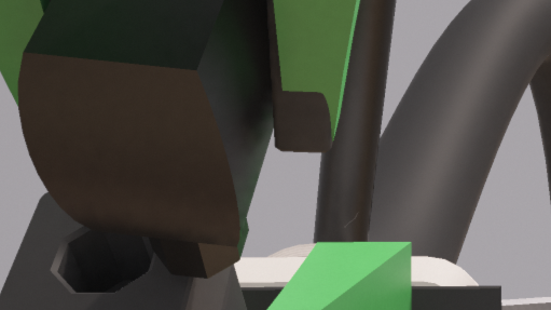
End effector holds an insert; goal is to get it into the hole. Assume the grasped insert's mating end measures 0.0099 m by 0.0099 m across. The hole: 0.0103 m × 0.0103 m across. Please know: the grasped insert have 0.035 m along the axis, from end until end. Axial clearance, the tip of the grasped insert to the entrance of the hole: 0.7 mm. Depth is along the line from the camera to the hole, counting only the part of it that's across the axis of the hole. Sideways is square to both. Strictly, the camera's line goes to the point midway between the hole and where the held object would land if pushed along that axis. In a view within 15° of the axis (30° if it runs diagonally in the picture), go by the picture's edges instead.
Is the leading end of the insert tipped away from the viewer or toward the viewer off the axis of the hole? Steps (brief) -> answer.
Leading end at (202, 242)
30 mm back along its center line: (149, 47)
If it were straight, that would be at (134, 26)
The difference has a component of 22.8 px toward the viewer
At about 6.43 px/mm, that's 22.8 / 6.43 = 3.5 mm
Its tail end leans asin(3.5 / 30) = 7° that way, so its leading end points away from the viewer
Answer: Away

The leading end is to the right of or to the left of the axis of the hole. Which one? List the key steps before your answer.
Leading end at (202, 242), hole at (106, 253)
Gap along the axis ≈ 0.7 mm
Pushed straight in, it lands at (203, 246)
Its miss has a component of 93.7 px to the right
Scale that way ≈ 9.21 px/mm
Offset = 93.7 / 9.21 = 10.2 mm
Answer: Right

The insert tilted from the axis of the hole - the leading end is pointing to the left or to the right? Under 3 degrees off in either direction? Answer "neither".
neither
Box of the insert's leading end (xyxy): [157, 208, 245, 278]
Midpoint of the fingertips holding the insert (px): (189, 130)
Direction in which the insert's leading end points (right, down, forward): [-0.04, 0.63, 0.78]
